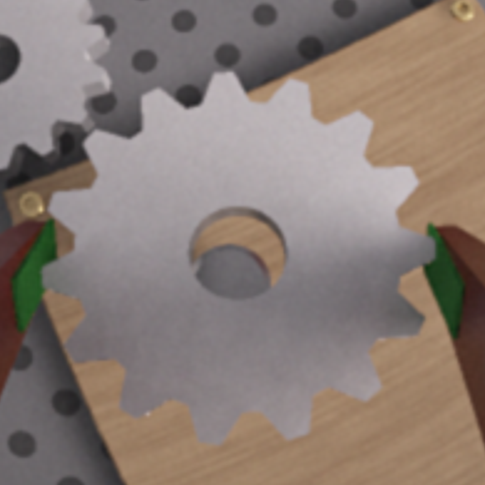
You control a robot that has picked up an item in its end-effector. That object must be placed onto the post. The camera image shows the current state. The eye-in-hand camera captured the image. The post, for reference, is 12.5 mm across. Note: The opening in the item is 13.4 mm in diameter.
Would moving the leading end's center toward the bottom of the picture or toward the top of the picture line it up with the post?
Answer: Down

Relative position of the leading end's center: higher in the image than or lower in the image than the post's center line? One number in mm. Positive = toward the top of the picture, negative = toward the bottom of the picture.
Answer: +3.0
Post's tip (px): (229, 282)
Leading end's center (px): (238, 259)
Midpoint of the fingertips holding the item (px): (239, 252)
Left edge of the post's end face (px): (195, 281)
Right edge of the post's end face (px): (263, 282)
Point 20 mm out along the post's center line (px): (224, 266)
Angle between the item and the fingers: 37°
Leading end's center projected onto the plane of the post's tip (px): (238, 263)
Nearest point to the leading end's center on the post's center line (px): (228, 279)
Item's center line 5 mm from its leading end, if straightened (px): (237, 255)
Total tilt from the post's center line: 0°
